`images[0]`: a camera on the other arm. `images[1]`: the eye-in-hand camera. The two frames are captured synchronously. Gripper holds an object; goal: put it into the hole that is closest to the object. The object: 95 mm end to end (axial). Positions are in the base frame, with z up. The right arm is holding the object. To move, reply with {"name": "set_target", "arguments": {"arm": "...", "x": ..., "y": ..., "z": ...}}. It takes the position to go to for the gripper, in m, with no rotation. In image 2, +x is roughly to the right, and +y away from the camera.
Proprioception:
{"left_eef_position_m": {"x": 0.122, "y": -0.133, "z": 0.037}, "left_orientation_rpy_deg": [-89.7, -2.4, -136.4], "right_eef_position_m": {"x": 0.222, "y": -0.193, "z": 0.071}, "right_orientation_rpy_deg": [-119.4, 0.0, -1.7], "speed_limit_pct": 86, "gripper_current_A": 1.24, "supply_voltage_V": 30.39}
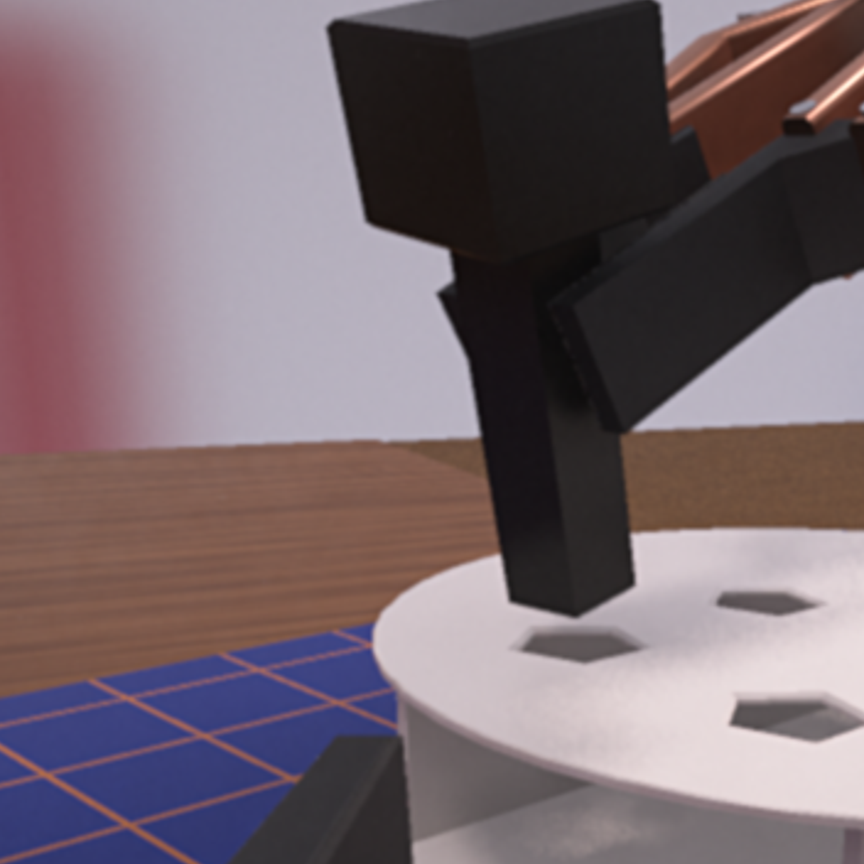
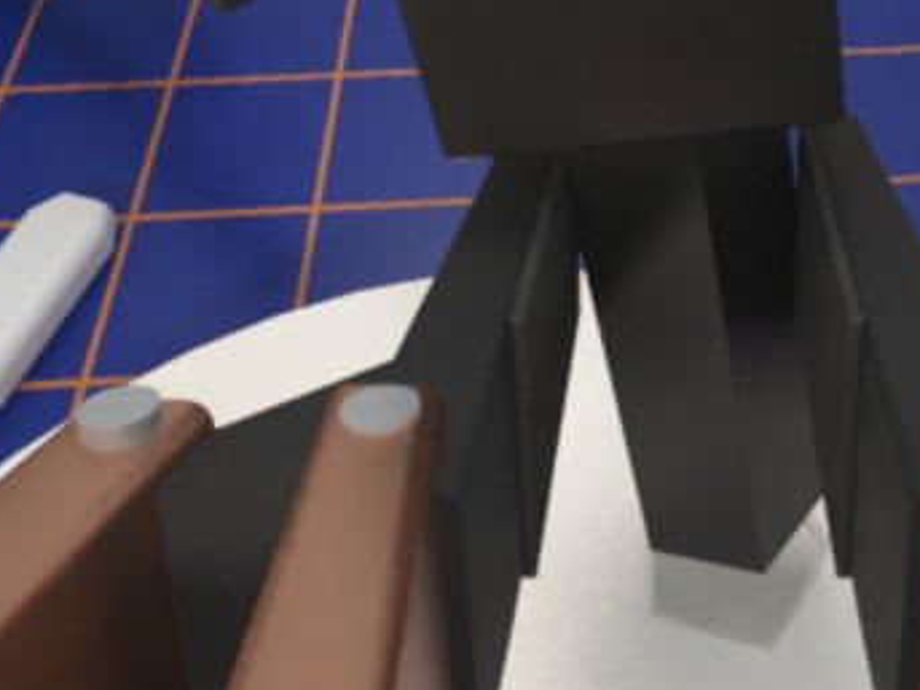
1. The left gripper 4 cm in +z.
{"name": "set_target", "arguments": {"arm": "left", "x": 0.122, "y": -0.133, "z": 0.077}}
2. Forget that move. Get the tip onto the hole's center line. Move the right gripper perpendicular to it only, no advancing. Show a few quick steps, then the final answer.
Now at {"x": 0.222, "y": -0.193, "z": 0.071}
Move by {"x": 0.000, "y": -0.002, "z": 0.000}
x: 0.222 + 0.000 = 0.222
y: -0.193 - 0.002 = -0.195
z: 0.071 + 0.000 = 0.071
So: {"name": "set_target", "arguments": {"arm": "right", "x": 0.222, "y": -0.195, "z": 0.071}}
